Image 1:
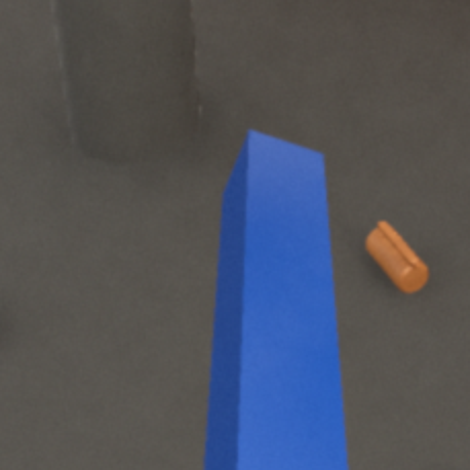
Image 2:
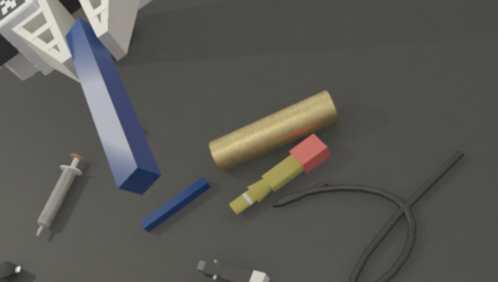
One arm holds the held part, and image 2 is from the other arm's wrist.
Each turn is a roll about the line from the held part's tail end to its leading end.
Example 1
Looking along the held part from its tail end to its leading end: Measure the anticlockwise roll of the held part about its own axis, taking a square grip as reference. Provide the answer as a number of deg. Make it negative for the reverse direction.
-21
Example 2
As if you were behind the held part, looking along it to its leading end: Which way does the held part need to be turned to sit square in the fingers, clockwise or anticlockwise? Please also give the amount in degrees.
21° anticlockwise
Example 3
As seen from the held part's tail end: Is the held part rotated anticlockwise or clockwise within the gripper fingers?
Clockwise
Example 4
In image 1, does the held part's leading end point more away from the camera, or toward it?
Away
